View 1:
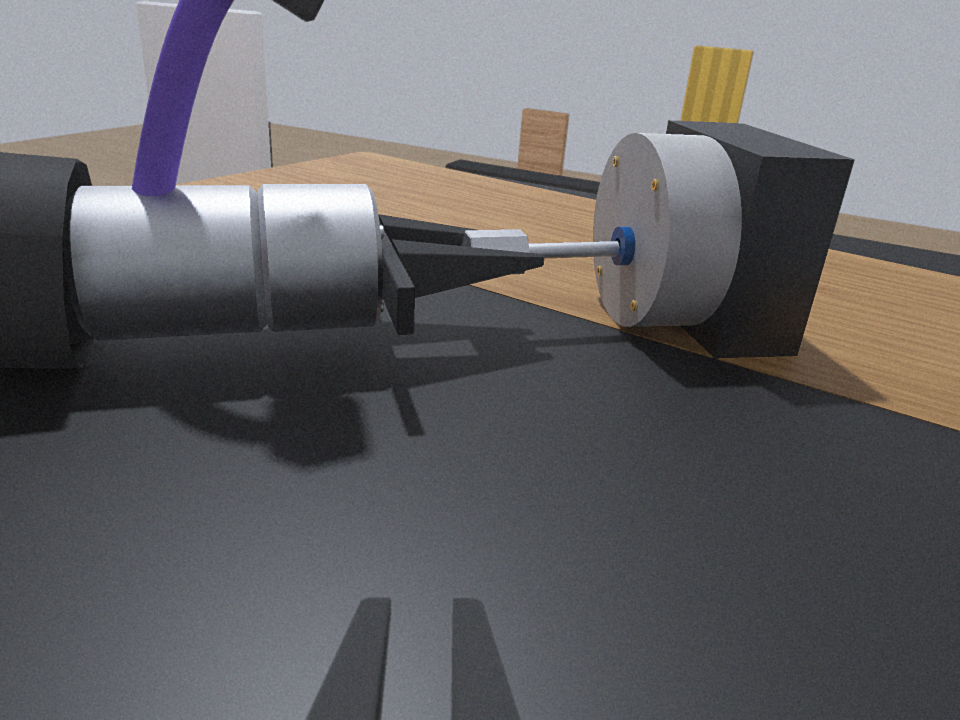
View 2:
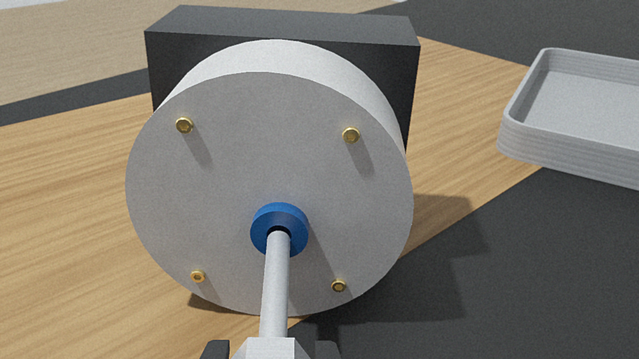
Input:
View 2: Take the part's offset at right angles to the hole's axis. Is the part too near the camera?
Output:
No

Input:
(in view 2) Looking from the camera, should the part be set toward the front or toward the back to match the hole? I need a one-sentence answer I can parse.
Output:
It should be set toward the front.

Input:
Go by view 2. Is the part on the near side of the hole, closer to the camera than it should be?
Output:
No

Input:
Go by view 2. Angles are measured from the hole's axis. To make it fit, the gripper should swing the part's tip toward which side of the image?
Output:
Right

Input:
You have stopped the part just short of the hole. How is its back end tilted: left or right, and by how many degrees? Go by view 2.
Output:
Right, 5°
